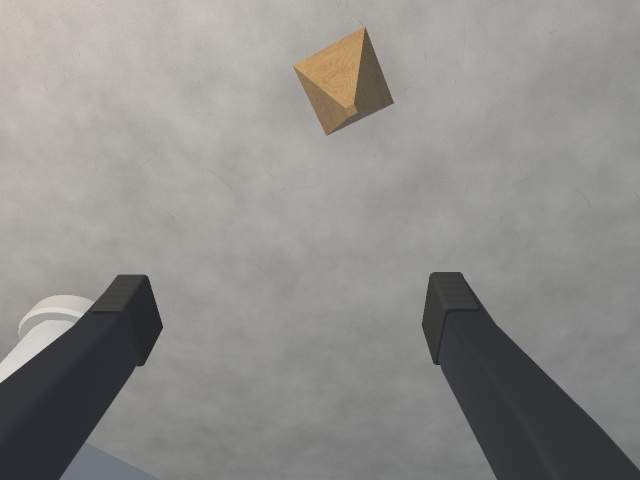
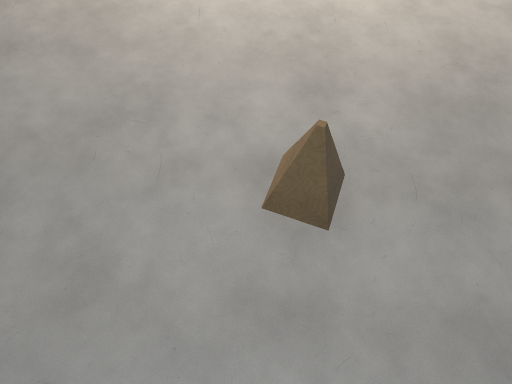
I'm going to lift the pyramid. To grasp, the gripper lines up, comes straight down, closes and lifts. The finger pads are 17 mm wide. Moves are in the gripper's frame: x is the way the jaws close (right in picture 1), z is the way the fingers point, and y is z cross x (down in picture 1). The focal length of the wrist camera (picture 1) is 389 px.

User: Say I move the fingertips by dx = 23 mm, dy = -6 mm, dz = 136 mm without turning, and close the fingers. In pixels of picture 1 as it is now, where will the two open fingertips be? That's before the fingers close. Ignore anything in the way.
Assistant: (283, 138) and (413, 137)

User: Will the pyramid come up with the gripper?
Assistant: No.

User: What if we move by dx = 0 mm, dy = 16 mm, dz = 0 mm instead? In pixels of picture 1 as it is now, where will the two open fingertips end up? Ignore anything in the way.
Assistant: (168, 343) and (418, 341)

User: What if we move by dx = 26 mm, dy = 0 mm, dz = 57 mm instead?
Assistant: (273, 209) and (458, 207)

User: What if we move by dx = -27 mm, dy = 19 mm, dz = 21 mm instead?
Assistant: (115, 306) and (327, 305)

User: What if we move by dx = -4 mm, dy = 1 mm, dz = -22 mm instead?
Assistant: (106, 368) and (428, 366)

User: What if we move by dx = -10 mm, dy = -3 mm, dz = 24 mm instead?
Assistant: (151, 248) and (378, 246)

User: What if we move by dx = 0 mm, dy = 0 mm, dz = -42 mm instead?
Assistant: (74, 449) and (477, 449)

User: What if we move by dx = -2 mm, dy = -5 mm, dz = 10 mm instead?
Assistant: (158, 266) and (412, 264)
